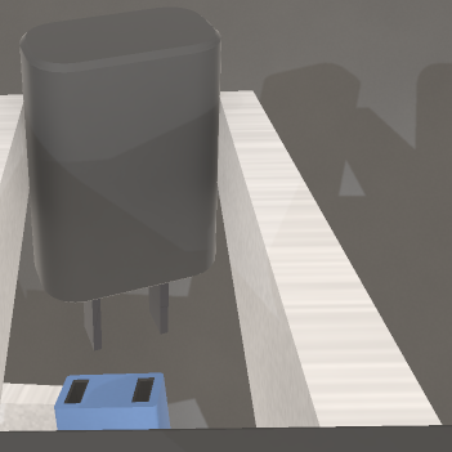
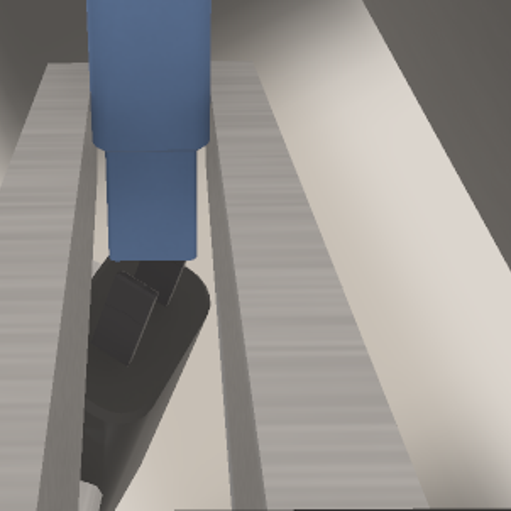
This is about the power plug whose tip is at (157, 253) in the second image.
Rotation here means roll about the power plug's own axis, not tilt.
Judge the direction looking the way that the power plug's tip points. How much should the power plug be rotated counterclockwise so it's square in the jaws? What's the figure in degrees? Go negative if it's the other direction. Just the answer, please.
-18
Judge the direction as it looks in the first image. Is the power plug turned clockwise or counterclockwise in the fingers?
Counterclockwise
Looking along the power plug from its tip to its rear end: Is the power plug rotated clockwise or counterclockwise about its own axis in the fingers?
Clockwise
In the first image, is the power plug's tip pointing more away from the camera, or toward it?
Away
